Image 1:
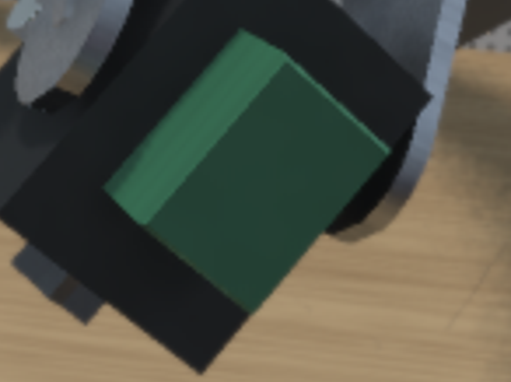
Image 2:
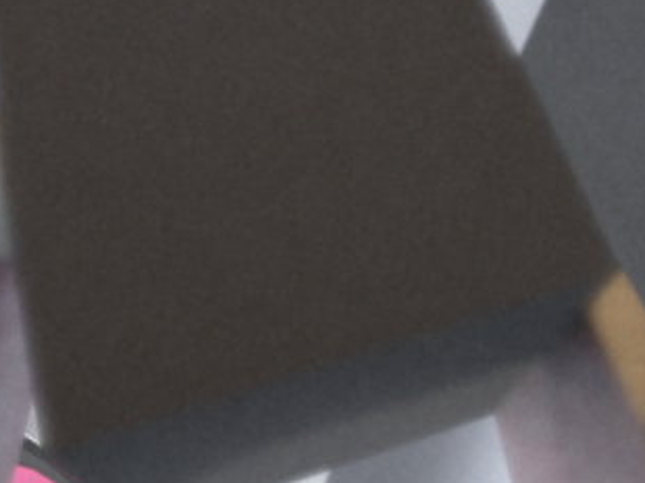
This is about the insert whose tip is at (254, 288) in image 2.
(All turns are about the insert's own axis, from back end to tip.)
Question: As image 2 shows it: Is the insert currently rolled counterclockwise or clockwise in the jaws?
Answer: counterclockwise
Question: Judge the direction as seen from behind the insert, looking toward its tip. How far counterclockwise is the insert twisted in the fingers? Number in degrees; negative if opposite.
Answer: 15
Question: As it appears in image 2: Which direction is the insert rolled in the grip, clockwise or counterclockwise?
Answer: counterclockwise
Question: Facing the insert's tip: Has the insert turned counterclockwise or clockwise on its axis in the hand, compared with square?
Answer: clockwise
